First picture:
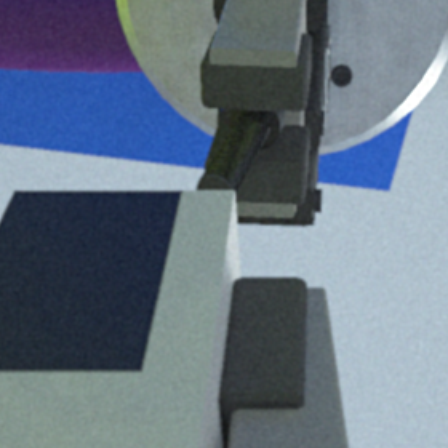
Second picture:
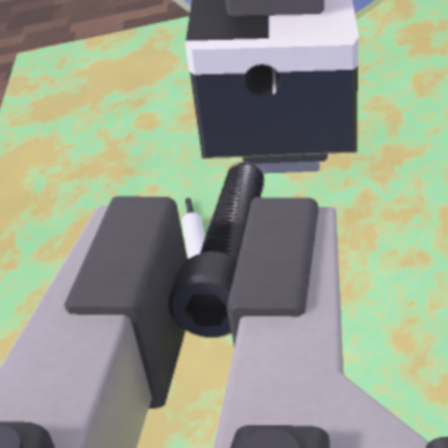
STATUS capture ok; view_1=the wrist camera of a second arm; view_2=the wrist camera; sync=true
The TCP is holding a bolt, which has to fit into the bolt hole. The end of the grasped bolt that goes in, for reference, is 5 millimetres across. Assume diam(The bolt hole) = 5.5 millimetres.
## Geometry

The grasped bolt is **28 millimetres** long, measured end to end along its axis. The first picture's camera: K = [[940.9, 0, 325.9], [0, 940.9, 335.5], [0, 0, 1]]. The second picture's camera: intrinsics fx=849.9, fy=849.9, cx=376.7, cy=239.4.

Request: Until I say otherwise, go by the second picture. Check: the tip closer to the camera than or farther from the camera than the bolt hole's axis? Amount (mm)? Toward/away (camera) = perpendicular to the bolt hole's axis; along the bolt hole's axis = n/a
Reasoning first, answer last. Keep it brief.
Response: The second picture: tip at (245,178), bolt hole at (262,80)
The first picture: tip at (214,193), bolt hole at (183,305)
Let g be the gap along the axis, d the offset away from the second picture's camera, and s the offset to the right in the second picture
s ≈ -1.9 mm
In the second picture it looks 12.2 mm out along the axis: 0.5 g + 0.87 d + 0.01 s = 12.2
In the first picture it looks 14.6 mm out along the axis: 0.63 g - 0.25 d + 0.73 s = 14.6
Solving: g = 25.2 mm, d = -0.4 mm
=> 0.4 mm closer
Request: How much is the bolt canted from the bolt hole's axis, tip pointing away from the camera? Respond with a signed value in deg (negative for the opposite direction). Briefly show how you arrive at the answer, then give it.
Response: If it were straight, the bolt would be seen about 37° from end-on
It's seen about 29° from end-on
Its back end leans 37 - 29 = 8° closer to the camera, so its tip points farther from the camera
=> 8
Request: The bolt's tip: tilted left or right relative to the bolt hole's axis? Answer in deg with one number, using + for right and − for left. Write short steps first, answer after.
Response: Tip at (245,178)
20 mm back along its center line: (219,266)
If it were straight, that would be at (242,288)
The difference has a component of 22.4 px left
At about 9.48 px/mm, that's 22.4 / 9.48 = 2.4 mm
Its back end leans asin(2.4 / 20) = 7° that way, so its tip points right
=> 7
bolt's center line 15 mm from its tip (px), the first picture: (241,146)
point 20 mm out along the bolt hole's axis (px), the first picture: (202,202)
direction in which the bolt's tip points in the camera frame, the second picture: [0.01, -0.53, 0.85]
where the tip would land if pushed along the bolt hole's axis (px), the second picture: (249,76)
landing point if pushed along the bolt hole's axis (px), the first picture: (192,319)
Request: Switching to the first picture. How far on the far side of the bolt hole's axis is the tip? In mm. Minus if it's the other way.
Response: 1.7
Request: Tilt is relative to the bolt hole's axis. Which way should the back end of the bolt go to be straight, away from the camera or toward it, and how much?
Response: Toward the camera, 4 degrees.
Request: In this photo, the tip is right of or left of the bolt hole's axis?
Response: right
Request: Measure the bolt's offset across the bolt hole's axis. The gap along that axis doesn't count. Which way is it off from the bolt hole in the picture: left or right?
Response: Right
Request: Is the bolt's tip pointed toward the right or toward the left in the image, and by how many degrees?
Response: Toward the left, 10°
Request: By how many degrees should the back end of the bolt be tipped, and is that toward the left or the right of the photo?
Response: 10°, toward the left.
